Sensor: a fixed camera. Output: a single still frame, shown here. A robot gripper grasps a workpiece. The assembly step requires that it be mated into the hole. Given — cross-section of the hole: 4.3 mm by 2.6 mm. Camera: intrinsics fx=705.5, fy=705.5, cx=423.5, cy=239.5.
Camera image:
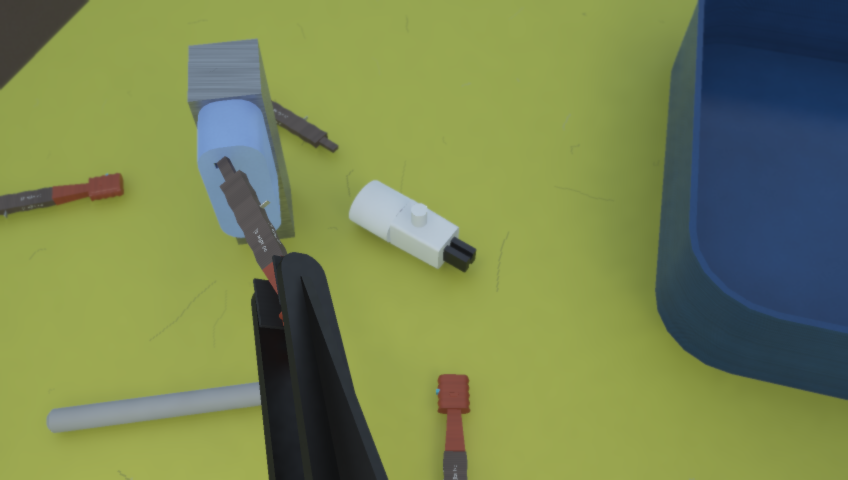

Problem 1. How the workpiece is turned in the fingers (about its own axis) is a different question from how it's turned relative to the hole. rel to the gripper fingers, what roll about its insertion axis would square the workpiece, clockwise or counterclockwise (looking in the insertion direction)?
counterclockwise
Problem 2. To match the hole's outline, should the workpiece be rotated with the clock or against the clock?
with
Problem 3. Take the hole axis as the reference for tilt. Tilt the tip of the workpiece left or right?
Right
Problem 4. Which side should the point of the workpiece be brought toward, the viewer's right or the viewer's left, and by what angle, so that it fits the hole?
The viewer's right, 19°
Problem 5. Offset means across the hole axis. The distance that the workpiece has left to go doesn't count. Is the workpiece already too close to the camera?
Yes
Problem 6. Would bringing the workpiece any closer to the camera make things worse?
Yes
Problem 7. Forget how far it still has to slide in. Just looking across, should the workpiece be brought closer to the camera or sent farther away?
farther away
